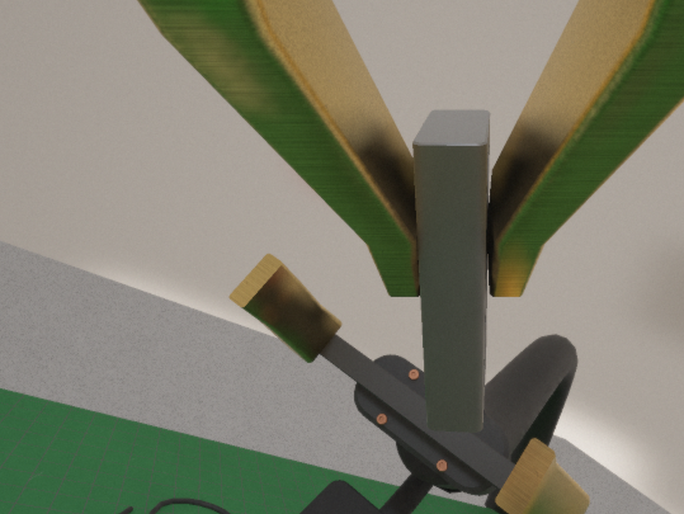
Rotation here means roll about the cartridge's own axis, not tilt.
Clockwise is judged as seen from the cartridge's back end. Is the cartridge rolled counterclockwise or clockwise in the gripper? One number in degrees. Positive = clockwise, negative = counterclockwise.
+5
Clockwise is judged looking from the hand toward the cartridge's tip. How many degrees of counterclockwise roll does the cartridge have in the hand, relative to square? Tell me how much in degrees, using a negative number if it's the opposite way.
-5
